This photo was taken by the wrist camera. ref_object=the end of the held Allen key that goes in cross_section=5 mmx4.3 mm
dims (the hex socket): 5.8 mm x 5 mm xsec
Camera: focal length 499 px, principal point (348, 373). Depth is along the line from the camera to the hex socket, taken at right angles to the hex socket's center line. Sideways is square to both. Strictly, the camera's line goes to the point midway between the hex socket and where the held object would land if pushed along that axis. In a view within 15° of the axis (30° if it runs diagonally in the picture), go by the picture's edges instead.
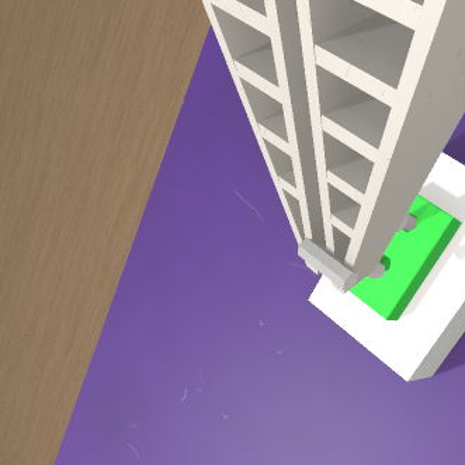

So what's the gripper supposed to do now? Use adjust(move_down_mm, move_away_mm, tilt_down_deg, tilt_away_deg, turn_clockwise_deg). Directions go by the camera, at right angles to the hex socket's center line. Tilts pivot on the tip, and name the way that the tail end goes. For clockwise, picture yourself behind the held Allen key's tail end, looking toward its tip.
adjust(-2.3, 7.0, 0, 0, 0)
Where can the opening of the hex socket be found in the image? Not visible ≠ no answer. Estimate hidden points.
(382, 263)
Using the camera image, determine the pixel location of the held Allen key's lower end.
(378, 270)
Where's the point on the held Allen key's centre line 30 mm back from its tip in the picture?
(323, 255)
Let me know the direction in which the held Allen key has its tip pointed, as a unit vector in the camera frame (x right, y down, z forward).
[0.48, -0.06, 0.87]
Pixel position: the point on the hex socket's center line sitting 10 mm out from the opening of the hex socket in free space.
(368, 259)
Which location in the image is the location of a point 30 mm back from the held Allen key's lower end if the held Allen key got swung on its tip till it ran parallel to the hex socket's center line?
(323, 255)
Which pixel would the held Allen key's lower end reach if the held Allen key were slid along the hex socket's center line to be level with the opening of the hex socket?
(400, 276)
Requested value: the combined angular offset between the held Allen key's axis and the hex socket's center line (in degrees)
0°
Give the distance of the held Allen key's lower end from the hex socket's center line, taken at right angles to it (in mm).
7 mm
